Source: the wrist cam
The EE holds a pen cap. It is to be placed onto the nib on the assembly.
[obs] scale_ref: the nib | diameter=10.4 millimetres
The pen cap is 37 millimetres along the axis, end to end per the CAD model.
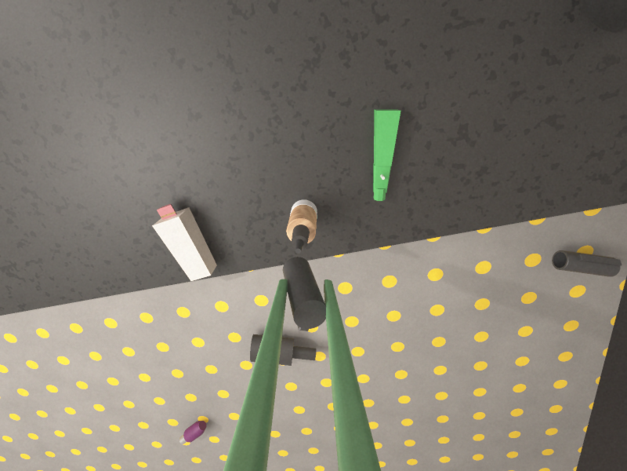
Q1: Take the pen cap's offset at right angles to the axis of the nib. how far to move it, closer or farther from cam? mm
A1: closer, 3.1 mm
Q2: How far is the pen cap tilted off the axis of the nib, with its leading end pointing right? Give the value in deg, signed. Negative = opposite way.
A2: -13
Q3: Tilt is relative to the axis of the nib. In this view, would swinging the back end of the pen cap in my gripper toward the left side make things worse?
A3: No
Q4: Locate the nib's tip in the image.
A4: (298, 251)
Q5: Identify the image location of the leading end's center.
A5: (296, 268)
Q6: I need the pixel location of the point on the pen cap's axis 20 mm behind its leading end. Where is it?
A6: (303, 290)
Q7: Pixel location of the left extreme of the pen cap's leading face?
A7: (282, 268)
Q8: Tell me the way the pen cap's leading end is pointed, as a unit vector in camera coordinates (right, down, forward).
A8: [-0.19, -0.38, 0.90]
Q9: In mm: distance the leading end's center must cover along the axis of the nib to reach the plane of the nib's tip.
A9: 13.0 mm
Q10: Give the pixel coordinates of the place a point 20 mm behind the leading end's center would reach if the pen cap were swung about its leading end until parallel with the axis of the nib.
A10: (292, 292)
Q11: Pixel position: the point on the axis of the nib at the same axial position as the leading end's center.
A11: (296, 263)
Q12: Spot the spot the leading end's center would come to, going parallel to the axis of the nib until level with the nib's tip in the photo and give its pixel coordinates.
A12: (298, 256)
